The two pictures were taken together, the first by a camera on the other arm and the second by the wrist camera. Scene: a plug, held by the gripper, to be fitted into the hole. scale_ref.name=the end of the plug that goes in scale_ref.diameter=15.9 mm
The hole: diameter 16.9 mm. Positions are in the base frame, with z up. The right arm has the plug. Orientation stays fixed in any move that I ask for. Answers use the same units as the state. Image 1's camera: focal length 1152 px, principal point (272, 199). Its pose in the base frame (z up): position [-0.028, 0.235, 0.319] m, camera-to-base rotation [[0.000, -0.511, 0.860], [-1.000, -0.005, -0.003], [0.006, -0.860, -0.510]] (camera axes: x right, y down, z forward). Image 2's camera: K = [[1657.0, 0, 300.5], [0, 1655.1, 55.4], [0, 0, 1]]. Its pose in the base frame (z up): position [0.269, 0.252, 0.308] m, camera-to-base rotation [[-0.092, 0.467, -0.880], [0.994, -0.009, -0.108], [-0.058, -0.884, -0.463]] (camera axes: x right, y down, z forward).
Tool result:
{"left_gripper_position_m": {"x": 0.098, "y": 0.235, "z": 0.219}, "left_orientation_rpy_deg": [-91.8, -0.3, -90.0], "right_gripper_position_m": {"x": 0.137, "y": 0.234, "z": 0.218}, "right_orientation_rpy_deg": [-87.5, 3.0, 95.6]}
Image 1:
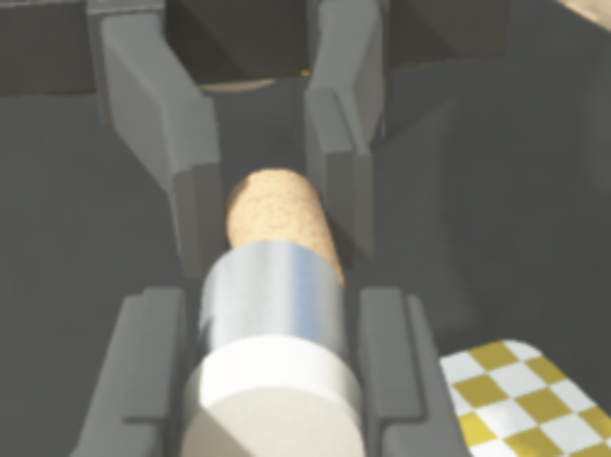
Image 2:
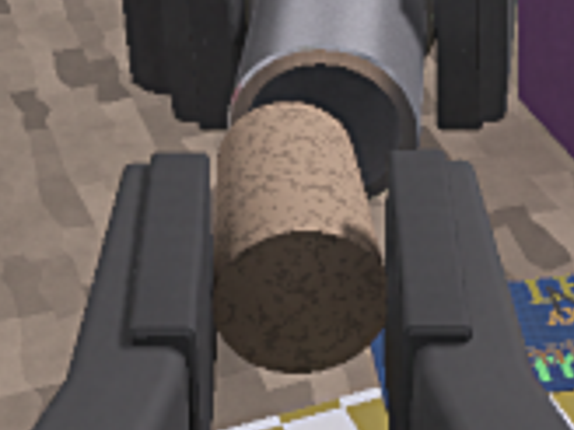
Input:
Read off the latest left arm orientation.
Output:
[-91.8, -0.3, -90.0]

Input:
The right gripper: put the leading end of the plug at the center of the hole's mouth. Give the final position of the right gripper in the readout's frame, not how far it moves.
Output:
{"x": 0.133, "y": 0.238, "z": 0.220}
